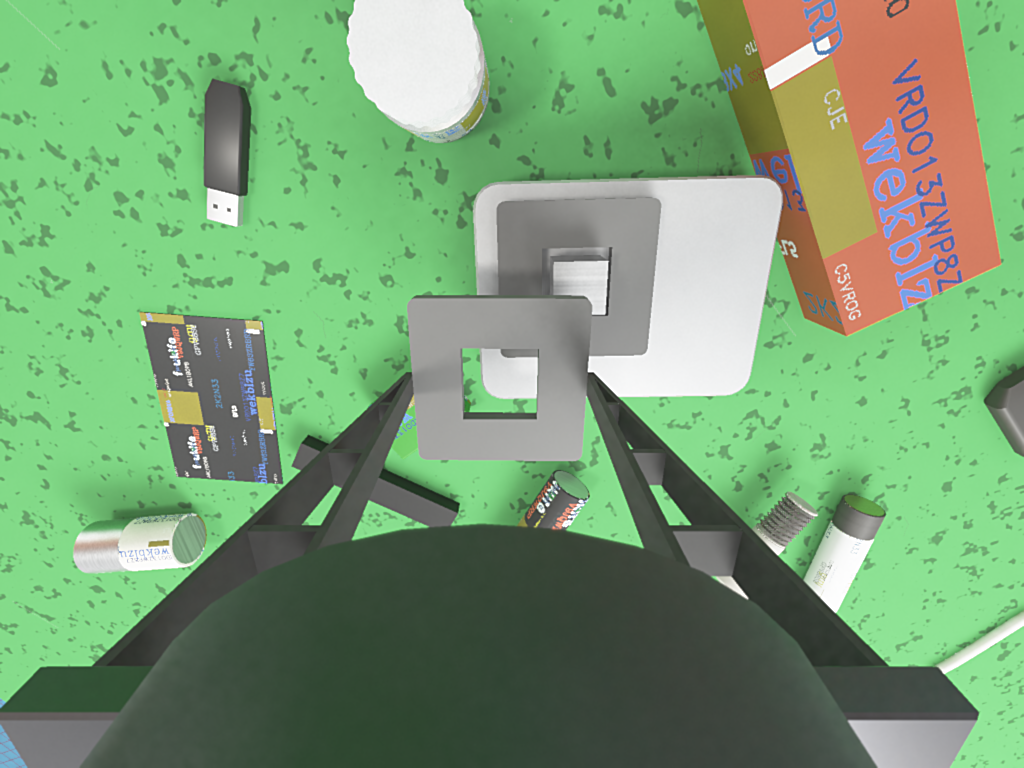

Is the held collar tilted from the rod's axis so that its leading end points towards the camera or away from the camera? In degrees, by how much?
0°

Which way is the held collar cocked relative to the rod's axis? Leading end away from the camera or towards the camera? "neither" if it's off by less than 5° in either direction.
neither

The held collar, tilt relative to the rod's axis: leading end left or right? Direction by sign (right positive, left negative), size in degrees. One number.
0

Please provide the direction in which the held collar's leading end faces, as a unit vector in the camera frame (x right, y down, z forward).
[0.01, -0.38, 0.93]

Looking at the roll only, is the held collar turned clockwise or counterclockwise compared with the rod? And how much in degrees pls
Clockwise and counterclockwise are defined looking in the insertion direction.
Clockwise, 1°

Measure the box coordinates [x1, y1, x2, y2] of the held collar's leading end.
[409, 294, 590, 452]

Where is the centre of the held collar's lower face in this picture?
(500, 378)

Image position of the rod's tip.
(580, 288)

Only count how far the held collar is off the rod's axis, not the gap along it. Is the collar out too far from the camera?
Yes

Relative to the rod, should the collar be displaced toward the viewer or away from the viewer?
Toward the viewer

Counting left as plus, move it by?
-32 mm

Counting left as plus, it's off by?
32 mm

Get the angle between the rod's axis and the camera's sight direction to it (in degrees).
13°

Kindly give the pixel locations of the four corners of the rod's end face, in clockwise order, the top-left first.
(553, 262), (608, 261), (605, 314), (552, 315)
